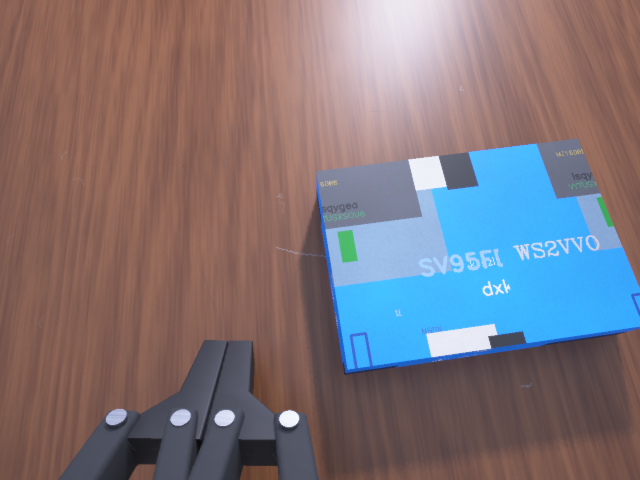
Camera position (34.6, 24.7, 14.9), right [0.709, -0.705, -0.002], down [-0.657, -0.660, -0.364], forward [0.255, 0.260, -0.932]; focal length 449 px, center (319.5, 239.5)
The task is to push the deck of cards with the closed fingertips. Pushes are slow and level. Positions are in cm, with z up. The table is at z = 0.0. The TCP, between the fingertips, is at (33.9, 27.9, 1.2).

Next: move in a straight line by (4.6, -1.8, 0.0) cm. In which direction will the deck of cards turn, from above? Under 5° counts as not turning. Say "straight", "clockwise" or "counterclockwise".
straight

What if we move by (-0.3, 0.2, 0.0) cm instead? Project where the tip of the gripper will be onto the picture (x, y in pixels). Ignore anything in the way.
(217, 353)
